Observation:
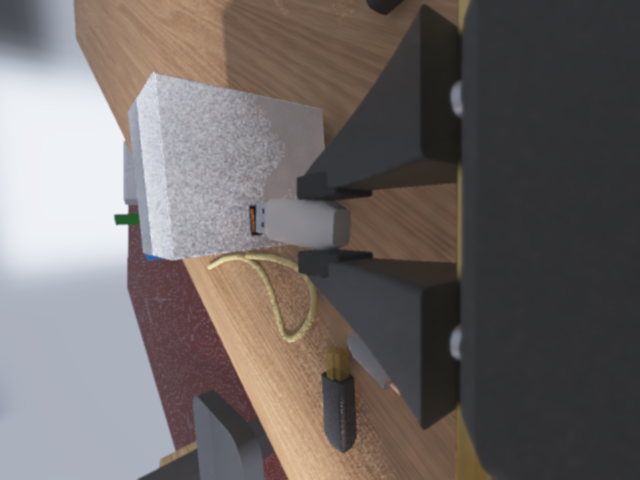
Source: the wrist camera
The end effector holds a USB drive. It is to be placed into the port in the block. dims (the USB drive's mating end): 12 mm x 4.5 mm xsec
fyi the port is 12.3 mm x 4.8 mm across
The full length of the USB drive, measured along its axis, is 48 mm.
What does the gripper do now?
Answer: Tilt the USB drive's rear end 6° up in the image, pivoting on its tip. Twist it 3° counterclockwise, as seen from its rear end. Shift the USB drive 1.2 mm down in the image. Then guide it straight in.
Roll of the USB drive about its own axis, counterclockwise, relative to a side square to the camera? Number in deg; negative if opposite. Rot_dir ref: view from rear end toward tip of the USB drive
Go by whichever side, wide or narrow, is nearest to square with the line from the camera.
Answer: 6
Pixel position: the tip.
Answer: x=260, y=217
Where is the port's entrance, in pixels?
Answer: x=255, y=220
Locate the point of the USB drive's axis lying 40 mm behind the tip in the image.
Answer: x=325, y=225
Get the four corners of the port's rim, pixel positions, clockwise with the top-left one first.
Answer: x=249, y=205, x=259, y=205, x=261, y=234, x=251, y=235
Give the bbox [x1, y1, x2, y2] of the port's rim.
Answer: [249, 205, 261, 235]
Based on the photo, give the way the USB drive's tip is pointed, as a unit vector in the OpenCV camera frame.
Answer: [-0.65, -0.12, 0.75]
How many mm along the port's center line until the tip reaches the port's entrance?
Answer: 5.4 mm
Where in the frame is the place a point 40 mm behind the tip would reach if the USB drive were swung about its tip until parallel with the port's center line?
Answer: x=324, y=212
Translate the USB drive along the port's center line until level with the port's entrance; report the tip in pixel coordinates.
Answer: x=254, y=217
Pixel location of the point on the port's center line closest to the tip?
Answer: x=261, y=220
